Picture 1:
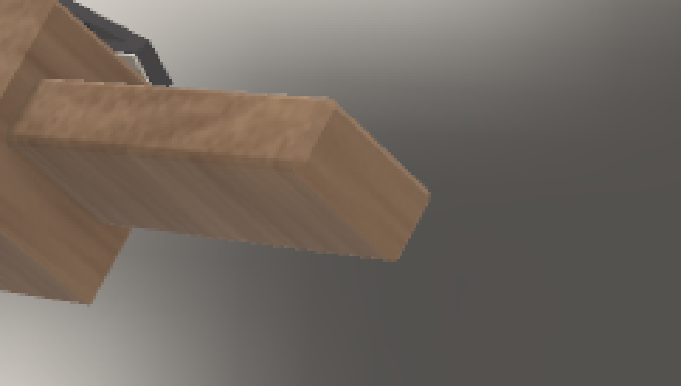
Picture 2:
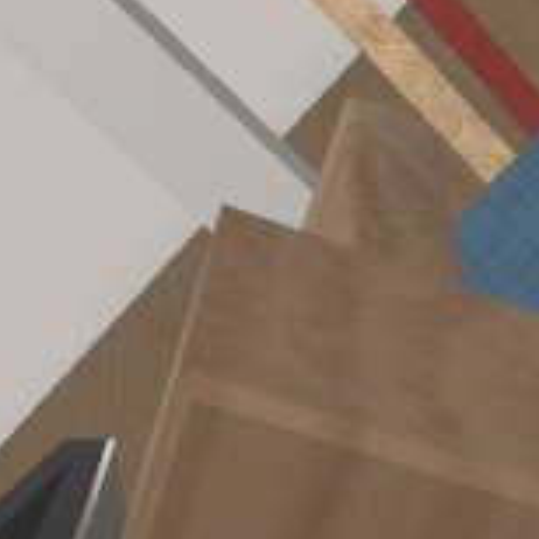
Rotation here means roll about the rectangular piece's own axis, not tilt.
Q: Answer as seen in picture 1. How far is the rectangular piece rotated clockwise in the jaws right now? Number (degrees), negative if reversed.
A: -20
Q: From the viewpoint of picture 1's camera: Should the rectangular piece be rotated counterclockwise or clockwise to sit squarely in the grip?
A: clockwise
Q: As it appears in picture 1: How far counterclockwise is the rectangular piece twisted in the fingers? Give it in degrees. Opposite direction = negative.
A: 20
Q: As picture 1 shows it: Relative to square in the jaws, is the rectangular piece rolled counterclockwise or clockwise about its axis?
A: counterclockwise
